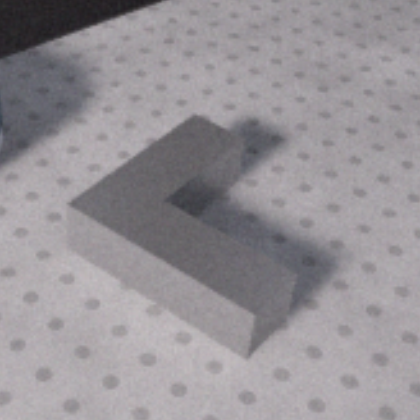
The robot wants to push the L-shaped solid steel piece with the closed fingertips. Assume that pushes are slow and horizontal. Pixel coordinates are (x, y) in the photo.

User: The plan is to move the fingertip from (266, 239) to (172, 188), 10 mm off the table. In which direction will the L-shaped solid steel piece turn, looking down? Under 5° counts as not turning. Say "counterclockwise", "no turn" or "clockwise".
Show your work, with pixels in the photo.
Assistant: In the photo, it goes mostly left.
The center of mass is at (176, 225).
The push's line passes above the center of mass.
Pushing left, above the center of mass, turns it counterclockwise.
Answer: counterclockwise
